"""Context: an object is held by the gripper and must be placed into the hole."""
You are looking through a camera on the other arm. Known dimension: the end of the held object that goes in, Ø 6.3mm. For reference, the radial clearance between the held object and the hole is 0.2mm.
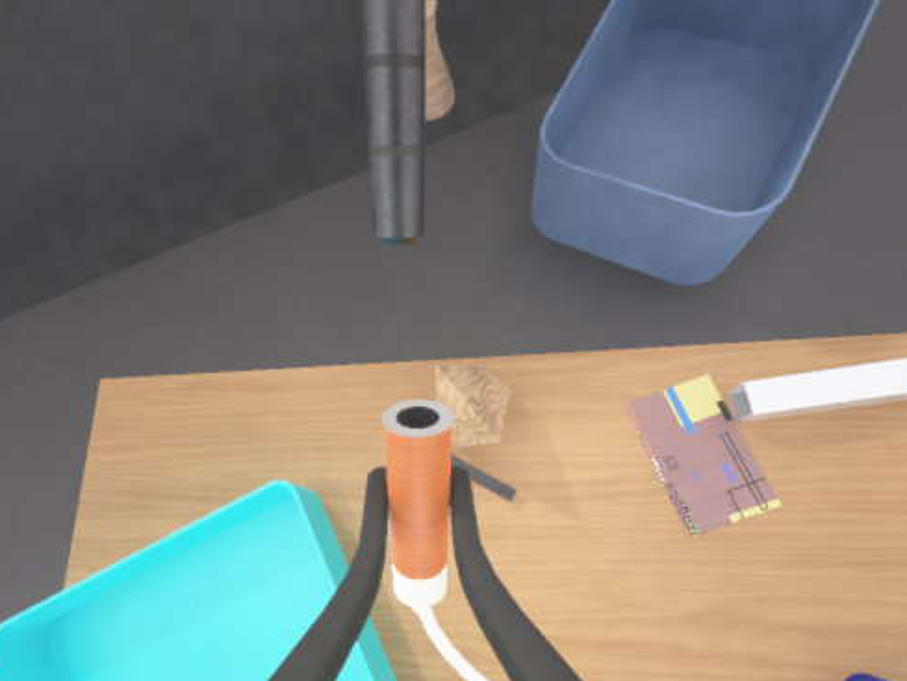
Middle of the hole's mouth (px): (417, 417)
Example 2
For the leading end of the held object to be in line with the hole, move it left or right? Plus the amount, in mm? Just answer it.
2.0 mm right
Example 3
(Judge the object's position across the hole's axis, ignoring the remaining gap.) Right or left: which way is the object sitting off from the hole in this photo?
left
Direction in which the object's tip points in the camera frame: [0.01, 0.85, 0.53]
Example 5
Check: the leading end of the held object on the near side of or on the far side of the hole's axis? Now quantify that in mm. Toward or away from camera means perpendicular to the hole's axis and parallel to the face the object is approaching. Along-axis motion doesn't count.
0.4 mm to the near side
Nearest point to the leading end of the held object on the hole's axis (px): (415, 241)
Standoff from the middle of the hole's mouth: 25.2 mm
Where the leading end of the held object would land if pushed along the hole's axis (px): (404, 419)
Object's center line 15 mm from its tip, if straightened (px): (393, 88)
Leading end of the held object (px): (398, 242)
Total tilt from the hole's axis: 1°
